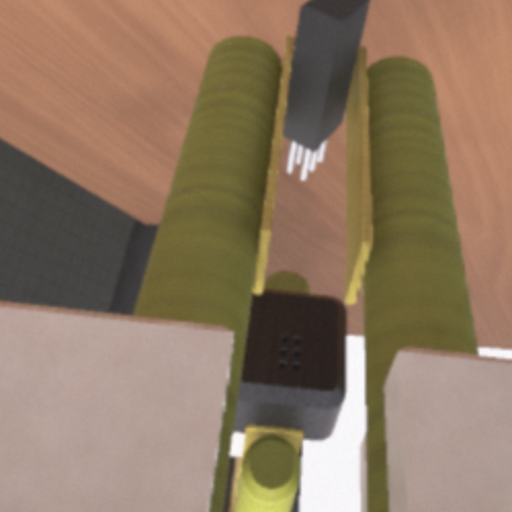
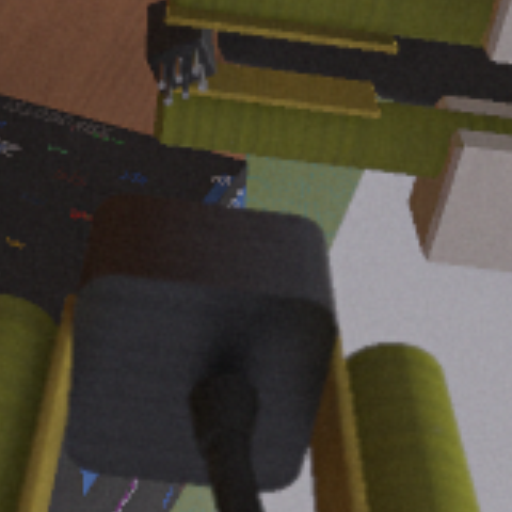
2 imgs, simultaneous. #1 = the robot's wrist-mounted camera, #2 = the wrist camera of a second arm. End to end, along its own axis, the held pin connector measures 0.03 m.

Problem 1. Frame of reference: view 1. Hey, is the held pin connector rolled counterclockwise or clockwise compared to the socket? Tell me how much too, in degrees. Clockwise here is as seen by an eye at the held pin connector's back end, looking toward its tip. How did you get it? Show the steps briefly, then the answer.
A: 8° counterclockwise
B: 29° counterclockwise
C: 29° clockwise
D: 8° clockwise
Across its tip, its midline runs from (296, 160) to (313, 169)
Matched to the socket, that would run from (294, 163) to (314, 166)
So it's rolled about 29° clockwise
Answer: C
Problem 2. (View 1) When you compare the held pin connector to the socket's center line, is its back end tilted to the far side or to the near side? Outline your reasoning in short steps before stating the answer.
If it were straight, the held pin connector would be seen about 43° from end-on
It's seen about 46° from end-on
Its back end leans 46 - 43 = 3° to the far side, so its tip points to the near side
Answer: Far side
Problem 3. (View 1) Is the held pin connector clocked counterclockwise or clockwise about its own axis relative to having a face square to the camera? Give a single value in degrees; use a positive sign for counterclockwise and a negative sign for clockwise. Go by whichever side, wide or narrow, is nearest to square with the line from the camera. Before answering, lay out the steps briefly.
Across its tip, its midline runs from (296, 160) to (313, 169)
Square to the camera, that would run from (294, 163) to (314, 167)
So it's rolled about 24° clockwise
Answer: -24
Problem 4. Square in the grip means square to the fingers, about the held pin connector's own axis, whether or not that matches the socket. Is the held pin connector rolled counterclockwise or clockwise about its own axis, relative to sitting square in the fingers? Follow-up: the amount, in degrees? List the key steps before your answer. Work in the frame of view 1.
Across its tip, its midline runs from (296, 160) to (313, 169)
Square in the fingers, that would run from (294, 163) to (314, 166)
So it's rolled about 29° clockwise
Answer: 29° clockwise
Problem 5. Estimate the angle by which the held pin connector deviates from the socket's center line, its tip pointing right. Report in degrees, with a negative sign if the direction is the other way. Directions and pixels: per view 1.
-1
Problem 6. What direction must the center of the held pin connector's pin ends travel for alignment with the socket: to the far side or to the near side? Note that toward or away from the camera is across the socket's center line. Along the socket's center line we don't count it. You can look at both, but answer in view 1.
Near side
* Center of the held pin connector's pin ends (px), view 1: (304, 165)
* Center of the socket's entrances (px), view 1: (290, 352)
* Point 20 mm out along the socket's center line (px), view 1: (303, 293)
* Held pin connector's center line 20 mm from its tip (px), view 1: (324, 63)
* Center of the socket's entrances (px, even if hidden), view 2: (225, 299)
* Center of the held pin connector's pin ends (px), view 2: (182, 87)
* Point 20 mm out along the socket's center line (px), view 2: (226, 203)
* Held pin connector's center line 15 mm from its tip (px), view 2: (180, 46)
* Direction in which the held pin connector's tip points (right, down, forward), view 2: [0.01, 0.59, -0.81]
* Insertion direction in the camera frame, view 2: [-0.05, 0.60, -0.80]
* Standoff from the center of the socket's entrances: 44.8 mm
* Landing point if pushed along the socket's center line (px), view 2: (164, 267)
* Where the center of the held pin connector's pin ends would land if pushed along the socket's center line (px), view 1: (277, 318)
